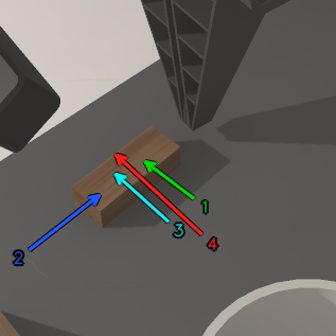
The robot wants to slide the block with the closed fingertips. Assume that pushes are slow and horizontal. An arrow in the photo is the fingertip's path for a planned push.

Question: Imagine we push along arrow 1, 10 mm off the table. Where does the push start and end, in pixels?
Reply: From [193, 198] to [145, 162]

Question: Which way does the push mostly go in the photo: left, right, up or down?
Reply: left

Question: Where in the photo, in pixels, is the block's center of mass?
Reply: [127, 175]

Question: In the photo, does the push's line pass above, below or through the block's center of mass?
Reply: Above it

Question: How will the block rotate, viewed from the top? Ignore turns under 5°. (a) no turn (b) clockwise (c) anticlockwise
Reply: c
